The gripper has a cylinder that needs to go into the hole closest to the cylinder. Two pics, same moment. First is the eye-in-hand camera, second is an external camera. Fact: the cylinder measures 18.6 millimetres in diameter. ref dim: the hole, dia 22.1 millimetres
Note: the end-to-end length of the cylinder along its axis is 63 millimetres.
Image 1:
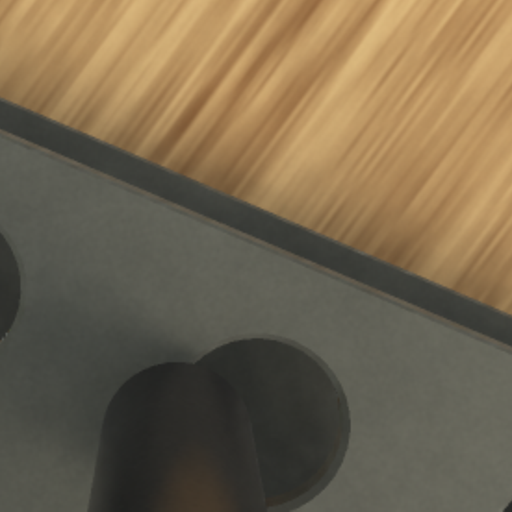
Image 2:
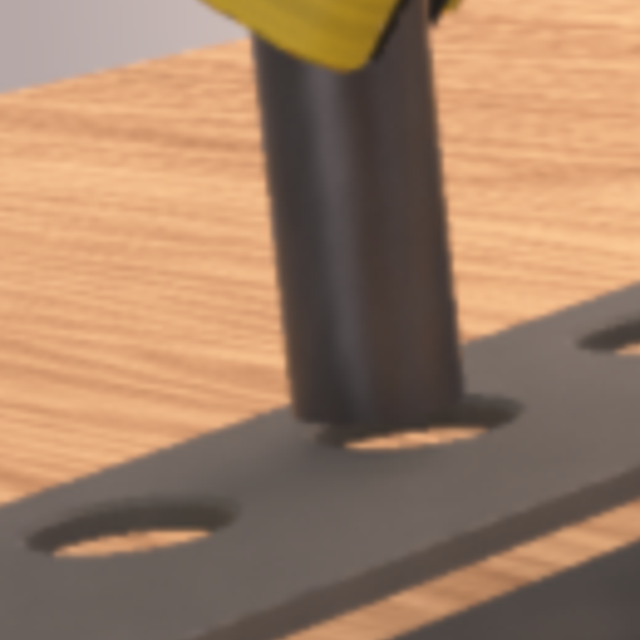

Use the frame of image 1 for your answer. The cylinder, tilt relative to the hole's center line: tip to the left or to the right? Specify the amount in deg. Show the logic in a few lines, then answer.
Tip at (176, 436)
20 mm back along its center line: (177, 501)
If it were straight, that would be at (177, 501)
The difference has a component of 0.0 px to the right
At about 9.37 px/mm, that's 0.0 / 9.37 = 0.0 mm
Its rear end leans asin(0.0 / 20) = 0° that way
Answer: 0°
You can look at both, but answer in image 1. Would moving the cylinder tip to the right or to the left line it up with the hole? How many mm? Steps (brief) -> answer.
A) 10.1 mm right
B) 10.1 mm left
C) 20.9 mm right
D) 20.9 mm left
Tip at (176, 436), hole at (256, 425)
Gap along the axis ≈ 4.4 mm
Pushed straight in, it lands at (176, 423)
Its miss has a component of 79.2 px to the left
Scale that way ≈ 7.88 px/mm
Offset = 79.2 / 7.88 = 10.1 mm
Answer: A
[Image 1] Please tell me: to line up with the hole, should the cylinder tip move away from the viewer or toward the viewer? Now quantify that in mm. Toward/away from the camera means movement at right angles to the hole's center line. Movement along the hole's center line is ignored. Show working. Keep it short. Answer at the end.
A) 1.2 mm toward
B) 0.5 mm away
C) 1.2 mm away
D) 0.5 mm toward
Image 1: tip at (176, 436), hole at (256, 425)
Image 2: tip at (377, 403), hole at (413, 421)
Let g be the gap along the axis, d the offset away from image 1's camera, and s the offset to the right in image 1
s ≈ -10.1 mm
In image 1 it looks -0.6 mm out along the axis: 0.34 g + 0.94 d + 0.09 s = -0.6
In image 2 it looks 2.2 mm out along the axis: 0.98 g - 0.05 d + 0.21 s = 2.2
Solving: g = 4.3 mm, d = -1.2 mm
Answer: C
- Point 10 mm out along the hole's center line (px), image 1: (262, 454)
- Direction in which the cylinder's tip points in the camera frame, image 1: [-0.01, -0.05, 1.00]
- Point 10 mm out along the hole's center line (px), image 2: (404, 330)
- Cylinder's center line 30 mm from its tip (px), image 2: (349, 124)
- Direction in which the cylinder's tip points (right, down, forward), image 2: [0.15, 0.94, 0.30]
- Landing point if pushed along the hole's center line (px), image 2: (382, 443)
